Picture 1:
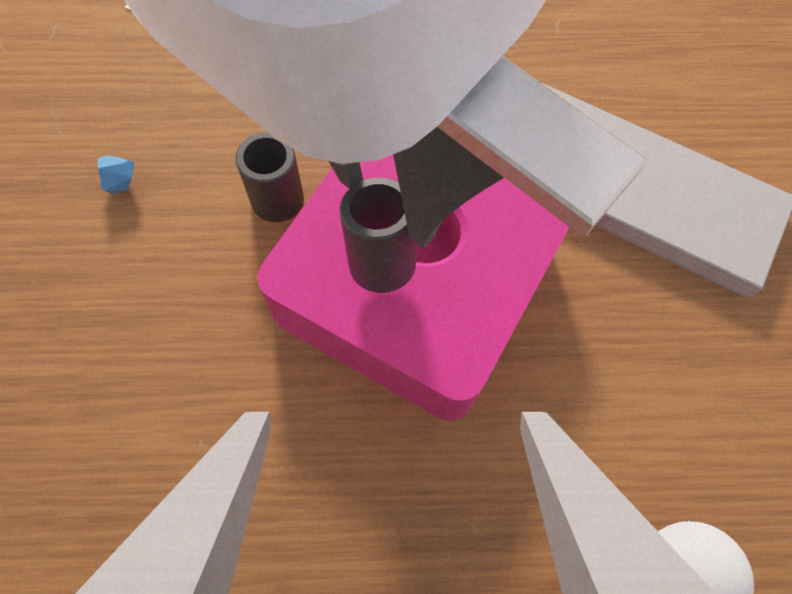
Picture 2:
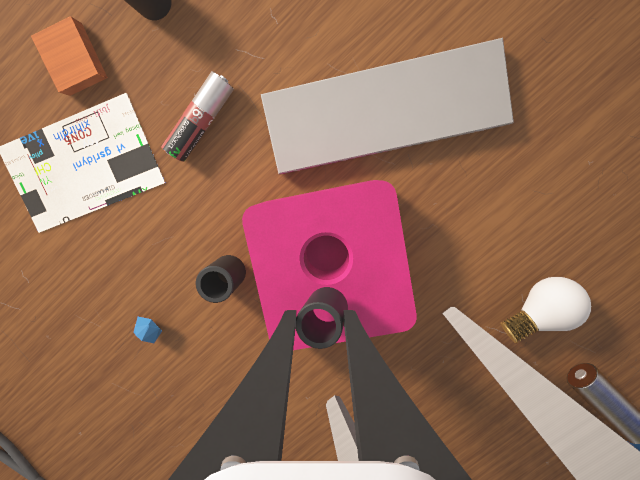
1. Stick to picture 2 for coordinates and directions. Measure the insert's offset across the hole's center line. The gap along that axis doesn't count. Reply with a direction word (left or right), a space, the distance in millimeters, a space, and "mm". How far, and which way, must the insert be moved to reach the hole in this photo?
left 2.6 mm

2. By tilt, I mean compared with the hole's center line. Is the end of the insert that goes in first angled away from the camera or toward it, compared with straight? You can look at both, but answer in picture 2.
away

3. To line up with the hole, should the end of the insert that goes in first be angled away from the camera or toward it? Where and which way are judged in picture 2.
toward

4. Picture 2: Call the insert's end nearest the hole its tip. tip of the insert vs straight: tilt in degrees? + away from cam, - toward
+2.9°

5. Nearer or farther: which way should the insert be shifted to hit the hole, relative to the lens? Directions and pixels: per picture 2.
Nearer

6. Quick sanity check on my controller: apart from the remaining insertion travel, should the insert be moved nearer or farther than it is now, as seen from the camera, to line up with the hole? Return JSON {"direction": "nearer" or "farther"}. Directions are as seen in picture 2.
{"direction": "nearer"}

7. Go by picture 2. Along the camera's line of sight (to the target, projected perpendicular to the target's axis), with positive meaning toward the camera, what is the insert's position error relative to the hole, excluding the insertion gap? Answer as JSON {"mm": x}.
{"mm": -22.4}

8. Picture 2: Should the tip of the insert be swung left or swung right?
It should be swung left.

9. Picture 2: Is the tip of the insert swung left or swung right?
It's swung right.

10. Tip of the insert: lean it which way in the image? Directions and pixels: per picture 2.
Left
